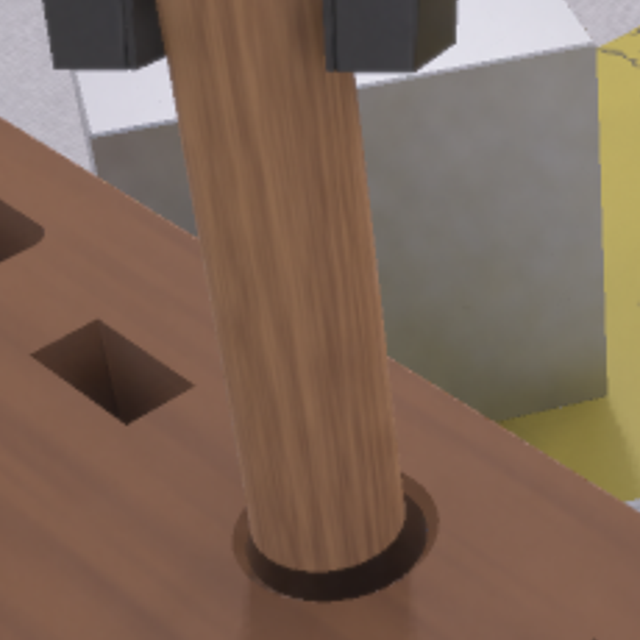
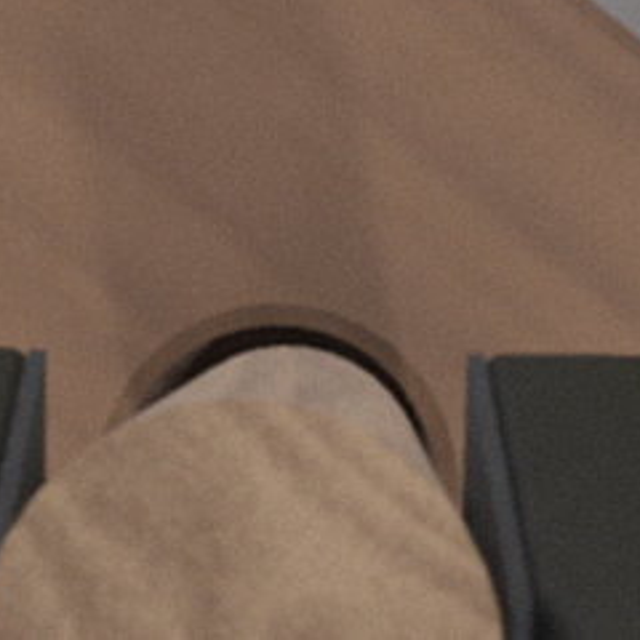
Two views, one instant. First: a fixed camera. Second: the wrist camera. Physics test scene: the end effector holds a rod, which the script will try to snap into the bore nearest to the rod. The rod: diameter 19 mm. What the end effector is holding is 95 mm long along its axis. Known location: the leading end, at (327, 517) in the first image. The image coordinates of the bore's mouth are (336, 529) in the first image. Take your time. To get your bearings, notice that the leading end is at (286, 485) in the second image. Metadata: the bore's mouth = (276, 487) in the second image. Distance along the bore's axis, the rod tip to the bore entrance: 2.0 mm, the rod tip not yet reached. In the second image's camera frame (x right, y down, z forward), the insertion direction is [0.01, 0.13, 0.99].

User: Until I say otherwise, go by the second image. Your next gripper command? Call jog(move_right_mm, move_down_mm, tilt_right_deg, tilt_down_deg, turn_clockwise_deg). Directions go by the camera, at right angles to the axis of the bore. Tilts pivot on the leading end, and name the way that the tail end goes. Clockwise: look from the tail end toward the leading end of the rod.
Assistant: jog(-0.8, 0.2, 0, 0, 0)
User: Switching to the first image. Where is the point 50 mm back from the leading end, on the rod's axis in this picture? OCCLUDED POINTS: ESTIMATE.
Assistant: (277, 174)
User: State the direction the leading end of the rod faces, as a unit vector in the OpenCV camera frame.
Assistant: [0.02, 0.80, 0.60]
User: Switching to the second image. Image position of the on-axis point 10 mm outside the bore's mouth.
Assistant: (273, 497)
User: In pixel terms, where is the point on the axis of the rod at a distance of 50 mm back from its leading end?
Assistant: (269, 551)
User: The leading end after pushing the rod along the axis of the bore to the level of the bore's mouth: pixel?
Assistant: (287, 483)
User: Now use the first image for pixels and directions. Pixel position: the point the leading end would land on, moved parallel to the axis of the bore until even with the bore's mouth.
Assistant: (329, 530)
